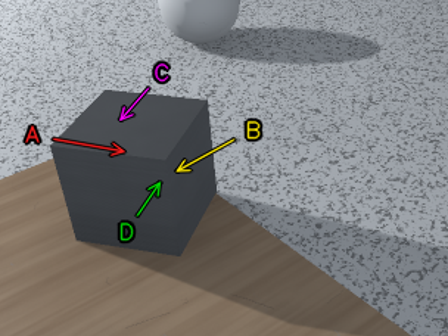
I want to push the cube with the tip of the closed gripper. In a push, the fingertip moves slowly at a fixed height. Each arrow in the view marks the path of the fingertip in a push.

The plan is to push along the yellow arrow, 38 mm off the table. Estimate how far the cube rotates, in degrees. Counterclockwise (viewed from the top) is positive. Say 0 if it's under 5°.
-19
